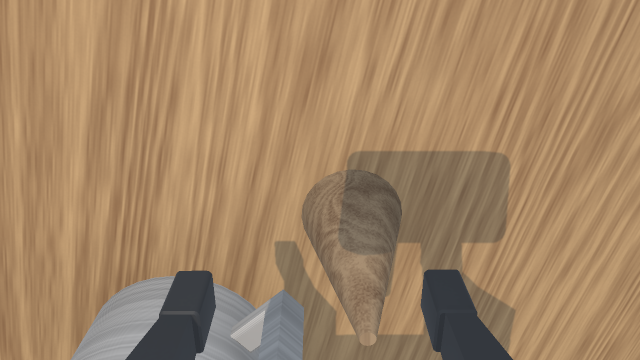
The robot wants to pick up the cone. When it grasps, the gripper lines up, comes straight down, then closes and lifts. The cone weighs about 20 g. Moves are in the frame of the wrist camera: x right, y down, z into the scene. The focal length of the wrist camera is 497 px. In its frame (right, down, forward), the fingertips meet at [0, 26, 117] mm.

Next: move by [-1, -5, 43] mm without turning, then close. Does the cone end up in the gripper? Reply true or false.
false
